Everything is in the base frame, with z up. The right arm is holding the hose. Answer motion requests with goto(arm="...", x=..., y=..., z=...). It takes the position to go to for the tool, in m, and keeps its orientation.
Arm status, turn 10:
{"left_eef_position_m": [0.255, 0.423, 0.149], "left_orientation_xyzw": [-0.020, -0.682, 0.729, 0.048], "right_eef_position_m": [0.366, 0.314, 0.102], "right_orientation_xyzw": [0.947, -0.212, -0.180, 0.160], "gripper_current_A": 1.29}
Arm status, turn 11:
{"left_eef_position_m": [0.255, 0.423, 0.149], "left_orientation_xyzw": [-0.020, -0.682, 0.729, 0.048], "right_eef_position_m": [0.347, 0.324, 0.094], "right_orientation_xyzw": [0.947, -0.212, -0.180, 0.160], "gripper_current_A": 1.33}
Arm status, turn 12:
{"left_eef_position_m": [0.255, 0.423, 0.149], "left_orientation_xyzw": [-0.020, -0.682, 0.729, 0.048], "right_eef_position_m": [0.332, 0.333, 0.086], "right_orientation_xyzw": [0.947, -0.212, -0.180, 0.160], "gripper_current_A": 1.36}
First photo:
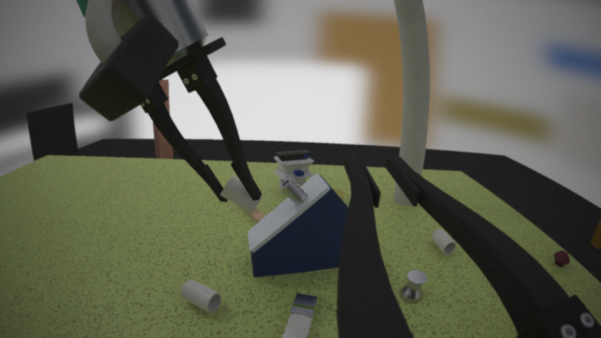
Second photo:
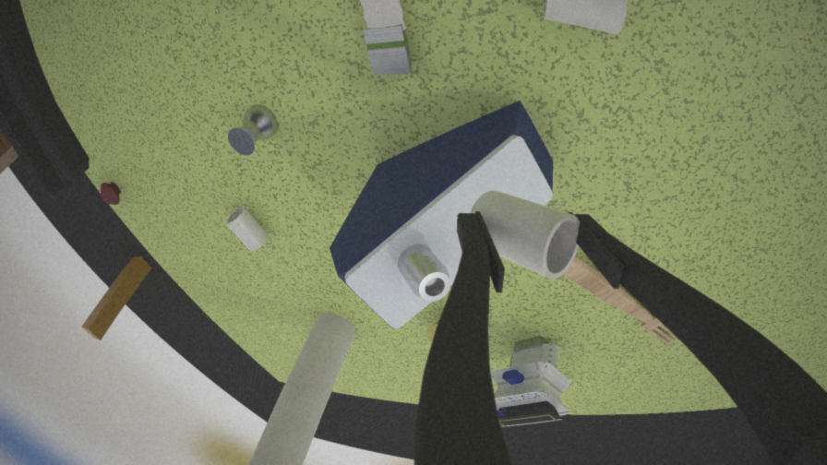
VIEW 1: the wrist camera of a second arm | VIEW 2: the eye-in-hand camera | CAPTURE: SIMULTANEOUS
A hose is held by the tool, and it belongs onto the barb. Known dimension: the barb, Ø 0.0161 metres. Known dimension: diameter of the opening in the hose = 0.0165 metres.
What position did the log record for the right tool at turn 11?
[0.347, 0.324, 0.094]
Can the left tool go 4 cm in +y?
goto(arm="left", x=0.255, y=0.463, z=0.149)
